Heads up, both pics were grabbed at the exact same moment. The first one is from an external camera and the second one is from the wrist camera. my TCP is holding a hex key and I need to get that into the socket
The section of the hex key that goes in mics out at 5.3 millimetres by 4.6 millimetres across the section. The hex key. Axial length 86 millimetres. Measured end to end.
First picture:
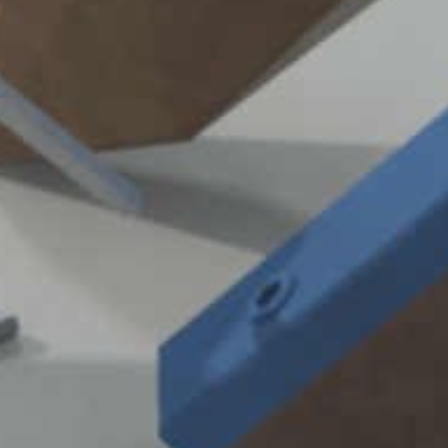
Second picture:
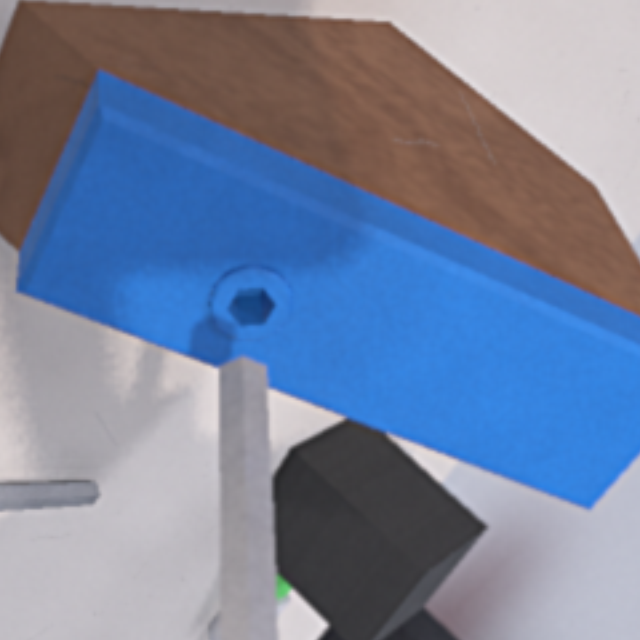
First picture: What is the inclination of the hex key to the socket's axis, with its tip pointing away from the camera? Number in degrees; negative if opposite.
+9
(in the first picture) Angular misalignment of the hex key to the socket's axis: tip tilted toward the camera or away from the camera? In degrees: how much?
Away, 9°
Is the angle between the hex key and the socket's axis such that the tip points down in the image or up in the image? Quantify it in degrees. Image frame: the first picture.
Up, 3°
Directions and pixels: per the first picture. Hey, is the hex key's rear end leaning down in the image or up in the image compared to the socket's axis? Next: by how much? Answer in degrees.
Down, 3°
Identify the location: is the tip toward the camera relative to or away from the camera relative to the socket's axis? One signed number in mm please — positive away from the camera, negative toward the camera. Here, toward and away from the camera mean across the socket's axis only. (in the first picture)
+6.6
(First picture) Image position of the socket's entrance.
(268, 294)
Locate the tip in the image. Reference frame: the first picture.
(131, 205)
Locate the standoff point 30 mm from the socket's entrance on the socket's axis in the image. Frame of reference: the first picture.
(125, 166)
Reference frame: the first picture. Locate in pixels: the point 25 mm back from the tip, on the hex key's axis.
(13, 110)
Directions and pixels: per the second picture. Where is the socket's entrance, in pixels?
(251, 307)
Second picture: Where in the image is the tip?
(242, 374)
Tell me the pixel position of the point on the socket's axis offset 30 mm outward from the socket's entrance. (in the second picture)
(277, 477)
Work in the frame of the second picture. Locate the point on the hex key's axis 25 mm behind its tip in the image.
(247, 585)
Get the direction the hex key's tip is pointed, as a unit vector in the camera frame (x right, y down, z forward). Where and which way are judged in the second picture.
[0.00, -0.79, 0.61]
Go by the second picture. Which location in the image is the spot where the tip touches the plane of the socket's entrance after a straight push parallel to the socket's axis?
(226, 252)
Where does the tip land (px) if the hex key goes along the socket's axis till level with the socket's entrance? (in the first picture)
(238, 300)
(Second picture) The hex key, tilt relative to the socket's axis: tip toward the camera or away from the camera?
Toward
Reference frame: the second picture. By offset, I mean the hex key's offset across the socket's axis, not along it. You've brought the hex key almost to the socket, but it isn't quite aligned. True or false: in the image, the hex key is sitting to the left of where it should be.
True
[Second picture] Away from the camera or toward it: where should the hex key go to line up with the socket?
Away from it
